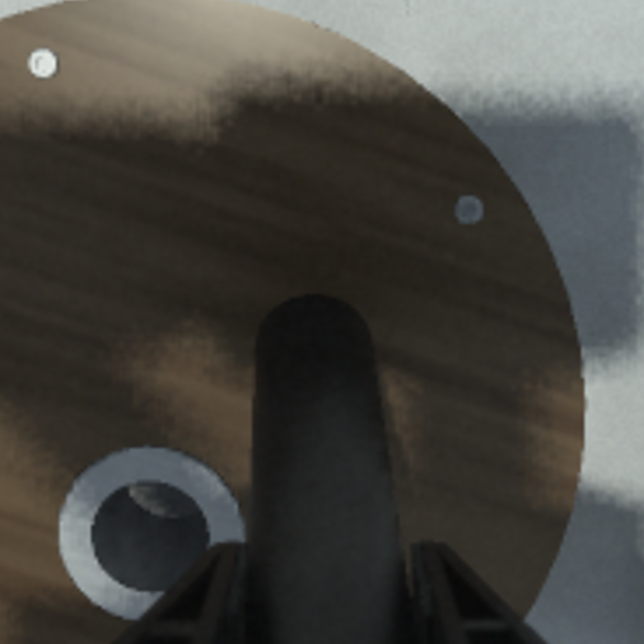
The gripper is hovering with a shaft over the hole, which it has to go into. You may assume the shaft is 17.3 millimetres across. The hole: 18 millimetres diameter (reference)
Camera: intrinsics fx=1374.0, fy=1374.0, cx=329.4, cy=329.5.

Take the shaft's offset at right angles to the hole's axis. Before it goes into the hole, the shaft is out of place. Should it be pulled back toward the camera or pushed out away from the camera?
Pushed out

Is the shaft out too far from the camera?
No

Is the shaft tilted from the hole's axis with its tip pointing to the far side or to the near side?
near side

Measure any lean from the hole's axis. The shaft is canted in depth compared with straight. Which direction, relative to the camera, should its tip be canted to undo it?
Away from the camera
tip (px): (313, 348)
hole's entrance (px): (150, 537)
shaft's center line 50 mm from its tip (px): (324, 539)
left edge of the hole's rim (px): (91, 525)
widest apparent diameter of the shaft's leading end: 118 px
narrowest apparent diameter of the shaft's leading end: 106 px
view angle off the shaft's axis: 26°
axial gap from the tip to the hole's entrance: 2 mm
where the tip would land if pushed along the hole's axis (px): (313, 345)
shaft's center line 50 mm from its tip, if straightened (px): (311, 453)
